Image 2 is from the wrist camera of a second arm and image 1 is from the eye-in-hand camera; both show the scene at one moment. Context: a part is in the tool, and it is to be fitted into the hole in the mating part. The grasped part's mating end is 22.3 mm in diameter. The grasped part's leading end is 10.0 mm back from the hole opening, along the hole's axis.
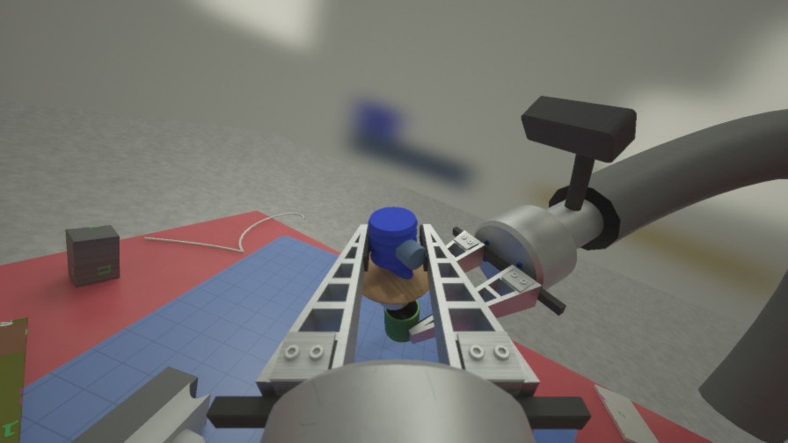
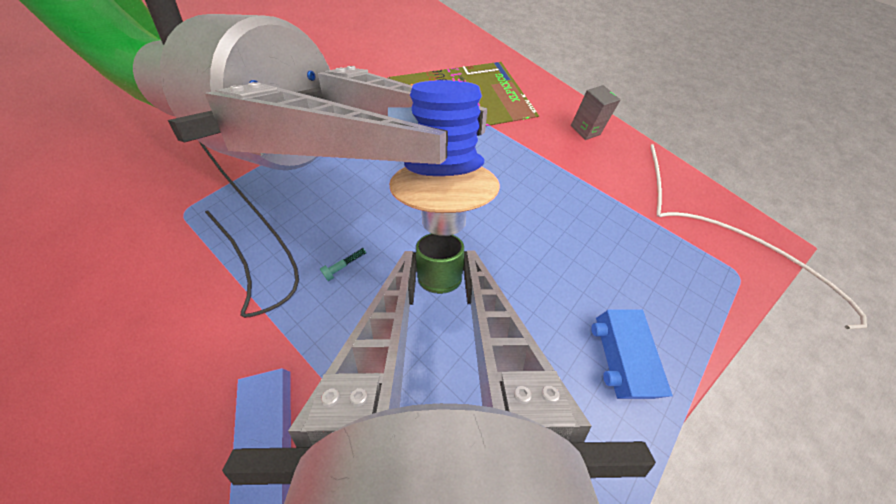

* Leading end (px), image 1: (393, 297)
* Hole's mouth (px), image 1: (401, 306)
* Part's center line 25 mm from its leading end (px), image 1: (393, 269)
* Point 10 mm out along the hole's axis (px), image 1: (401, 296)
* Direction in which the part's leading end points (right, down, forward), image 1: [0.01, 0.86, 0.52]
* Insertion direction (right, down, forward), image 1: [0.01, 0.86, 0.52]
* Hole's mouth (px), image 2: (440, 245)
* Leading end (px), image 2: (443, 223)
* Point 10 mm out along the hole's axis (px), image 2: (440, 229)
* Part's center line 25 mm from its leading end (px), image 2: (444, 178)
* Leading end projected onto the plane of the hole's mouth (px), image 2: (443, 239)
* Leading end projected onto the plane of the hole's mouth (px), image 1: (393, 307)
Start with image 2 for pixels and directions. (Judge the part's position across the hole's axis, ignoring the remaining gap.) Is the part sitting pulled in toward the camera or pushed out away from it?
Pushed out away from the camera, 5 mm.
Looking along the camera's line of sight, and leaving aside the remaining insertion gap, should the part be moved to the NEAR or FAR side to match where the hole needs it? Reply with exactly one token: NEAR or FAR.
NEAR
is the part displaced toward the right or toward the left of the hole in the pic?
toward the right
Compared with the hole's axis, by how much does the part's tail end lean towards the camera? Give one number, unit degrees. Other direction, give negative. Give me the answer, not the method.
0
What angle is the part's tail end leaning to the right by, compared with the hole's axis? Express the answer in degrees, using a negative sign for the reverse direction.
0
